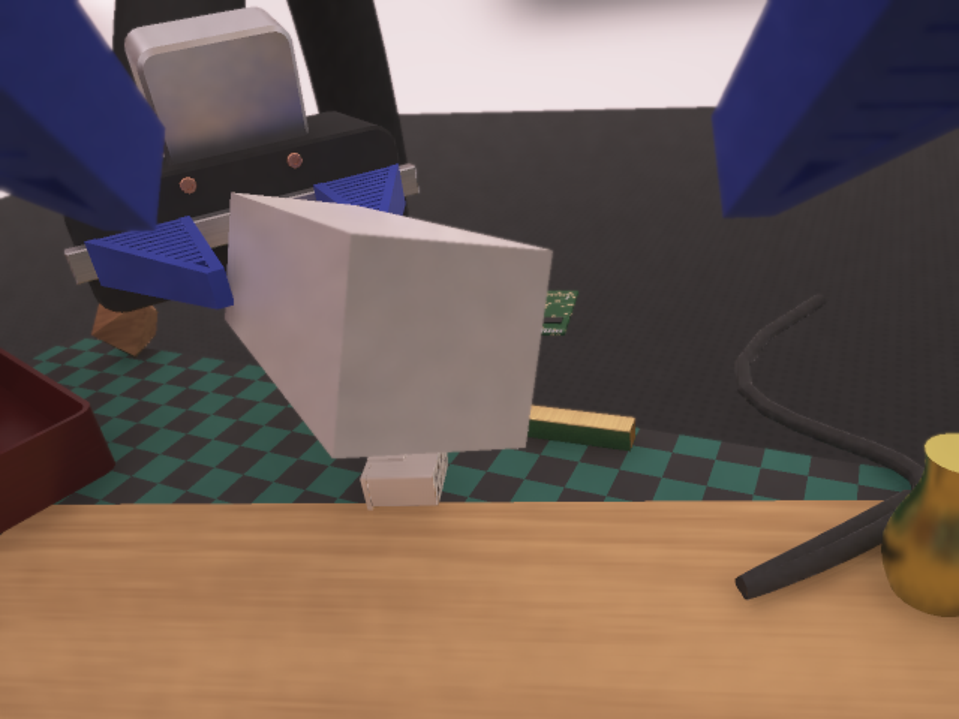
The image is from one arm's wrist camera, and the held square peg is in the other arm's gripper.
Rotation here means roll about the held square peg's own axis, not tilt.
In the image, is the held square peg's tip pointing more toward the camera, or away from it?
Toward

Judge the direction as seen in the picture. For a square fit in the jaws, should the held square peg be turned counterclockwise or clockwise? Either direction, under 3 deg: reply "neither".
Counterclockwise

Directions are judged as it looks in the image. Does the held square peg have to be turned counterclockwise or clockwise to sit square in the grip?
Counterclockwise
